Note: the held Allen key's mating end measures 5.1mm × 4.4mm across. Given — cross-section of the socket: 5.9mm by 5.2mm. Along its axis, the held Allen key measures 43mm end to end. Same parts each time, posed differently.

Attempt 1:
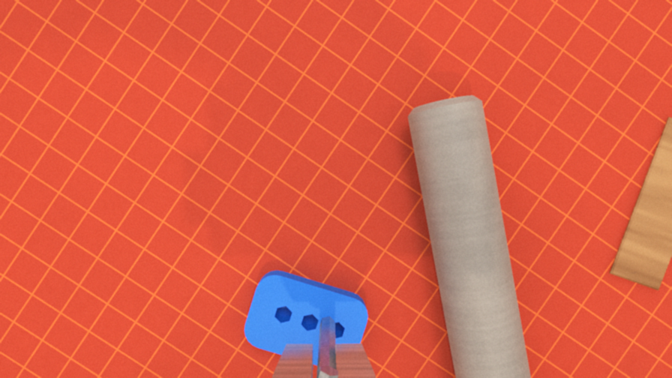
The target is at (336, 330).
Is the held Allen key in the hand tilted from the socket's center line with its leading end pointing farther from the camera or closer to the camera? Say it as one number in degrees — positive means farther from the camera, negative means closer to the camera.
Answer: -0.7
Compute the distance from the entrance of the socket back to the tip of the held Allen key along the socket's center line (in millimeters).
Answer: 0.2 mm

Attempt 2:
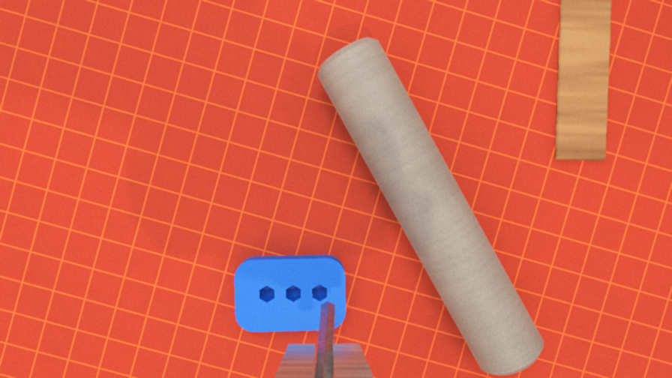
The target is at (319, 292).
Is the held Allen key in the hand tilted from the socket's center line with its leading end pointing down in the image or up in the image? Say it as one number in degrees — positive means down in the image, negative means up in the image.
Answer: -15.0
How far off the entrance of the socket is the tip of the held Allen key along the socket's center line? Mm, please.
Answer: Unclear when looking along the axis: about 4 to 21 mm. A look from the side would settle it.

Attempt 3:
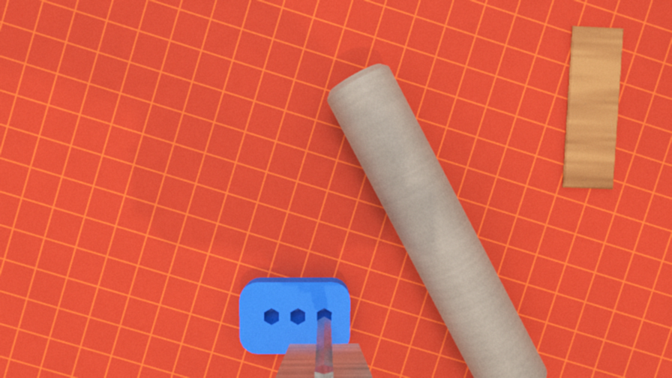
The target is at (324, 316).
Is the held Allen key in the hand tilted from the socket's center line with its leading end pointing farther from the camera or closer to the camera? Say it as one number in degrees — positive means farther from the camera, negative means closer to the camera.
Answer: 0.0
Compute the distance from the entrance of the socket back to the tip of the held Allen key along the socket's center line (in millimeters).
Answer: 7.8 mm

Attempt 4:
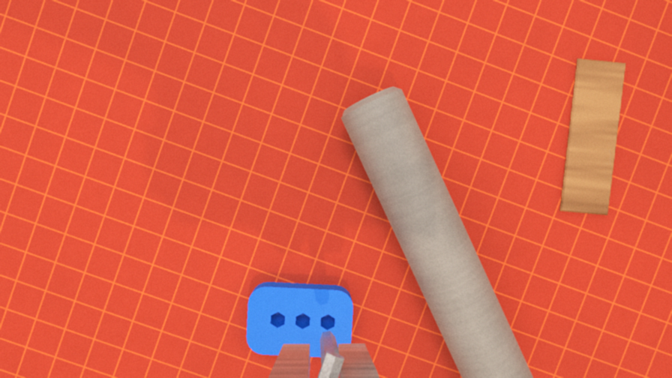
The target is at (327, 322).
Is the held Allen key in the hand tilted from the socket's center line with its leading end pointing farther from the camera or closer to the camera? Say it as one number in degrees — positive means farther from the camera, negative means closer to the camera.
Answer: 11.7
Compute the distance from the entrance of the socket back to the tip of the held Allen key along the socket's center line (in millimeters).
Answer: 16.4 mm

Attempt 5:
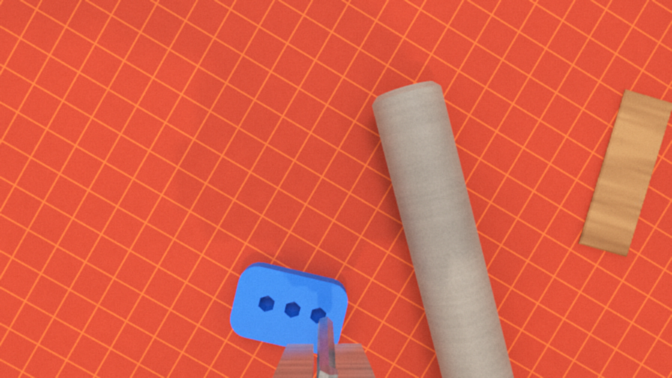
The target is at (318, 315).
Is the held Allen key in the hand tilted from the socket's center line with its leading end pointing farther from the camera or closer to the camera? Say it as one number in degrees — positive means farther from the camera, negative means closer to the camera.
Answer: -0.2
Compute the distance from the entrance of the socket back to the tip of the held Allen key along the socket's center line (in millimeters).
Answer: 6.8 mm

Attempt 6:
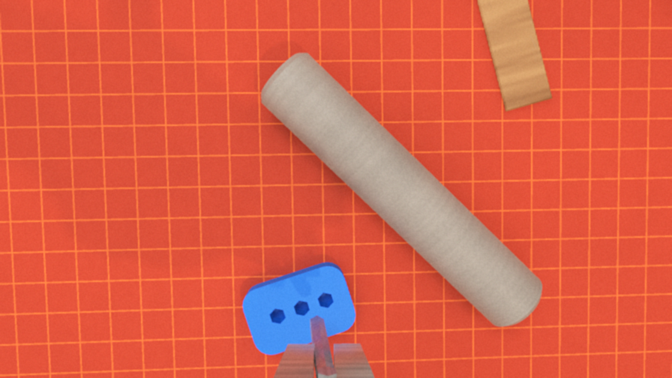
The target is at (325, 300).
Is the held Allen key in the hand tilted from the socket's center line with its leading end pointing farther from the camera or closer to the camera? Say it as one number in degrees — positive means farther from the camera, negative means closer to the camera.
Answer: -1.1
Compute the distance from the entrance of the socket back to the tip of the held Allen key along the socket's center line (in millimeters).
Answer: 15.2 mm

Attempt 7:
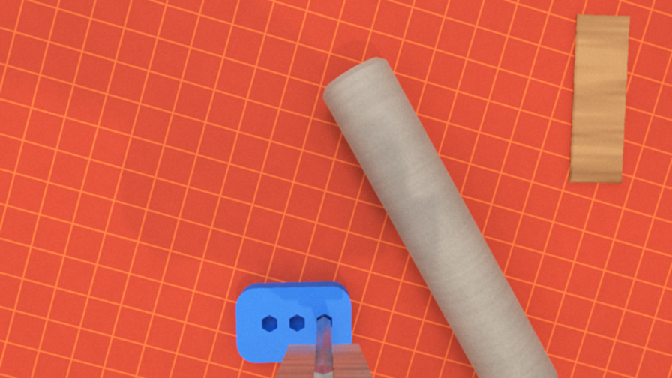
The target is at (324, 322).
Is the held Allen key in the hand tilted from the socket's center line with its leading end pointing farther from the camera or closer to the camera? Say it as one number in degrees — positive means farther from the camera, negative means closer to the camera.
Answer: 0.2
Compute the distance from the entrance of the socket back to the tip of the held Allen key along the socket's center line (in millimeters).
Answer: 1.5 mm
